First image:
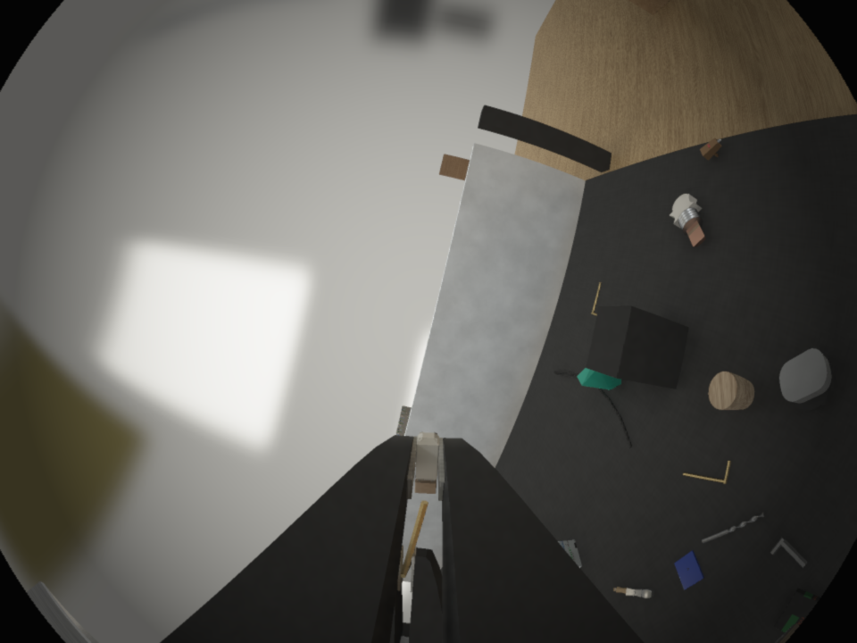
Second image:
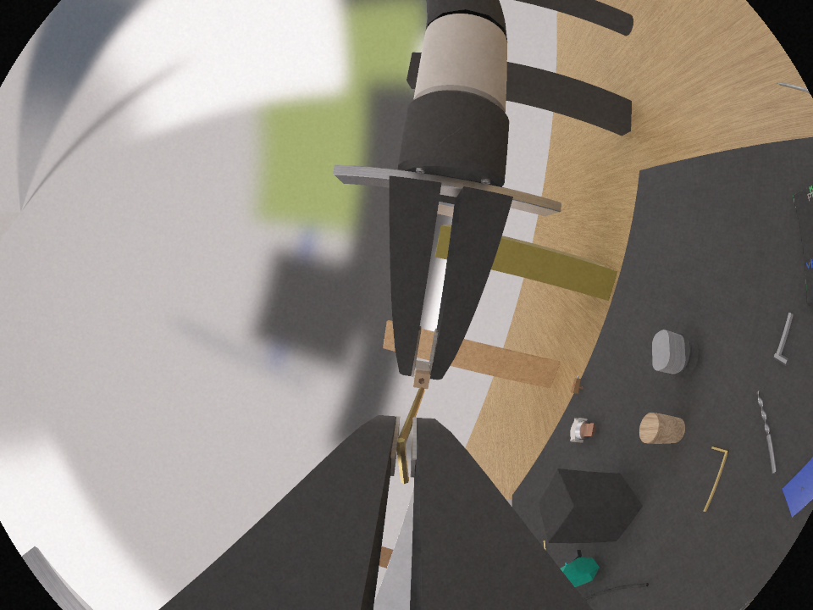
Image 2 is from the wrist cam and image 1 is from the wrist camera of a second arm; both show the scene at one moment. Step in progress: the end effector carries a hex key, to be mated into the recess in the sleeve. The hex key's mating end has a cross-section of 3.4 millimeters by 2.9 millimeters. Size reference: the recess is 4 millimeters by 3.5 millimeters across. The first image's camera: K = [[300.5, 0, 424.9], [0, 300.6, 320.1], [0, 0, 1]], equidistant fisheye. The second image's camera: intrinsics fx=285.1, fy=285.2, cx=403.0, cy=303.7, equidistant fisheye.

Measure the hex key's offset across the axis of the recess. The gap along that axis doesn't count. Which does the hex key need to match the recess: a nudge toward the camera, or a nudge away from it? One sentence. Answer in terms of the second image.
It needs a nudge toward the camera.
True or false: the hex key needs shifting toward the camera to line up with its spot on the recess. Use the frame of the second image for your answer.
True
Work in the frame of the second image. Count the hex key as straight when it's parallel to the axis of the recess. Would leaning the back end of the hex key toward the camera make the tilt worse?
Yes
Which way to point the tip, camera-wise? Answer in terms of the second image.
Toward the camera.
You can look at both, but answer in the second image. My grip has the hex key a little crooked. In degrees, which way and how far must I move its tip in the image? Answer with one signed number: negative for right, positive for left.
9°
